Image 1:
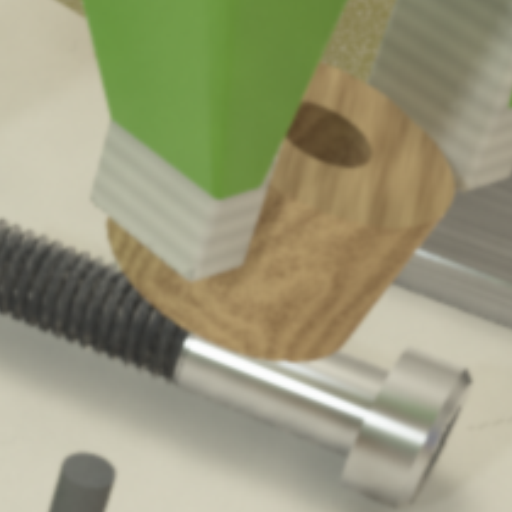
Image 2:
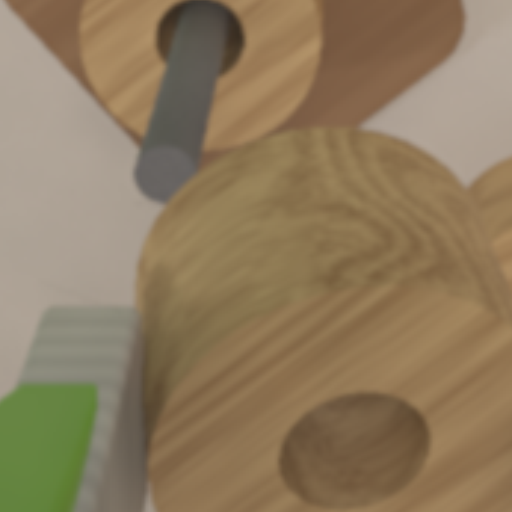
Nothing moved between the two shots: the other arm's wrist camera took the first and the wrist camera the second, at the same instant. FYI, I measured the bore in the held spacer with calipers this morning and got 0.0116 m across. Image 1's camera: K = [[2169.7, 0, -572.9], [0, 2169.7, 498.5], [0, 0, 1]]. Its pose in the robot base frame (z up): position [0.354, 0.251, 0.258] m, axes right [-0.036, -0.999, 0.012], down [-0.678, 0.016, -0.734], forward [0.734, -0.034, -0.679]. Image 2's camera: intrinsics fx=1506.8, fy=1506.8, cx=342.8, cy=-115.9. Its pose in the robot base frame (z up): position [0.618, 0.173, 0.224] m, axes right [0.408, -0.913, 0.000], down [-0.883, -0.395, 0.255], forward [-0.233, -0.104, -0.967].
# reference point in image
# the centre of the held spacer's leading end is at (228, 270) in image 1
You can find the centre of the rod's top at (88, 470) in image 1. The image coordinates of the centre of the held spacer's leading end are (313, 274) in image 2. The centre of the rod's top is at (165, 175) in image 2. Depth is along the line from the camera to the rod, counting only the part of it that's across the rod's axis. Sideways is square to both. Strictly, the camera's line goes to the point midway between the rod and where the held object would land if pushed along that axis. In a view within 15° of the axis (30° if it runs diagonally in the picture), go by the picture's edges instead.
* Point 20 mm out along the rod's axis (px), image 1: (126, 341)
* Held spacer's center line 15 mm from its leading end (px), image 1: (295, 173)
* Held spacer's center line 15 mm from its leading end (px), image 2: (342, 397)
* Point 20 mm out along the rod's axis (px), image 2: (139, 272)
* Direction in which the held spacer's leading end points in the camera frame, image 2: [-0.17, -0.41, 0.90]
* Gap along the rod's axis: 23.9 mm
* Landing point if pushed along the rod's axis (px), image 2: (317, 157)
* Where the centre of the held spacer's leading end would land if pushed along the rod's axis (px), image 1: (178, 424)

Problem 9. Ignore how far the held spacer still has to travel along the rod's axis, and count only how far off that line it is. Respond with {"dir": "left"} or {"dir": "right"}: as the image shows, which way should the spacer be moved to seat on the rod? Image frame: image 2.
{"dir": "left"}

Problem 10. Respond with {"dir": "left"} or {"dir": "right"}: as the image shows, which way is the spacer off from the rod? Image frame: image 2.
{"dir": "right"}

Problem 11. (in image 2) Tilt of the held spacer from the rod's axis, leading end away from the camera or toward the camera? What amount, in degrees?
8° toward

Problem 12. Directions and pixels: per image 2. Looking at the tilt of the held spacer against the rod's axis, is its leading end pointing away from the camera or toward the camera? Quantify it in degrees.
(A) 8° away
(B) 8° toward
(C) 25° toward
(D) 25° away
B

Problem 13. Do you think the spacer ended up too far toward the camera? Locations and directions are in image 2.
Yes

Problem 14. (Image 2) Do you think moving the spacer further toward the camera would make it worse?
Yes
